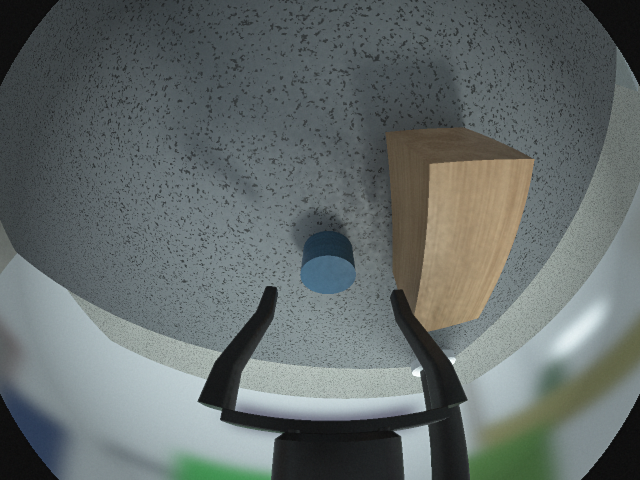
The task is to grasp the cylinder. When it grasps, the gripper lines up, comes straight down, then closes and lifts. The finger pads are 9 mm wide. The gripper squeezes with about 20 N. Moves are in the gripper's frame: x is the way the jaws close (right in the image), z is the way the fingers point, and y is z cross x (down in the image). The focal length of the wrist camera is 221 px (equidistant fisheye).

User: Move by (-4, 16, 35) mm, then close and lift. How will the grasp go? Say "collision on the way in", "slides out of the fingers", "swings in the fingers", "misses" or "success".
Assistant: success

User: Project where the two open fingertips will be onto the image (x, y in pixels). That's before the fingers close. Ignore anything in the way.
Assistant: (281, 269) and (372, 272)

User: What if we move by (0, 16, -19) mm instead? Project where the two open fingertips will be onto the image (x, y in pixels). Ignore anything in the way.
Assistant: (276, 331) and (390, 333)

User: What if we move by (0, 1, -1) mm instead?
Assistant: (277, 294) and (390, 297)

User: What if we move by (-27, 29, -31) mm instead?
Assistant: (235, 352) and (345, 360)

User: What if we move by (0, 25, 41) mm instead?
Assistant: (288, 272) and (373, 275)
